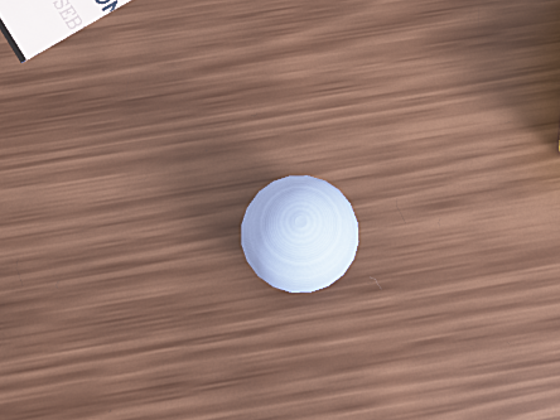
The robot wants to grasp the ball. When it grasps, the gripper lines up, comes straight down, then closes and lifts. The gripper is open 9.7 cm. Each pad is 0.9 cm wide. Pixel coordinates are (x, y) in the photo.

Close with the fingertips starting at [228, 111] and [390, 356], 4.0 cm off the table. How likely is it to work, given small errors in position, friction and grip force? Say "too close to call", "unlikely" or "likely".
unlikely
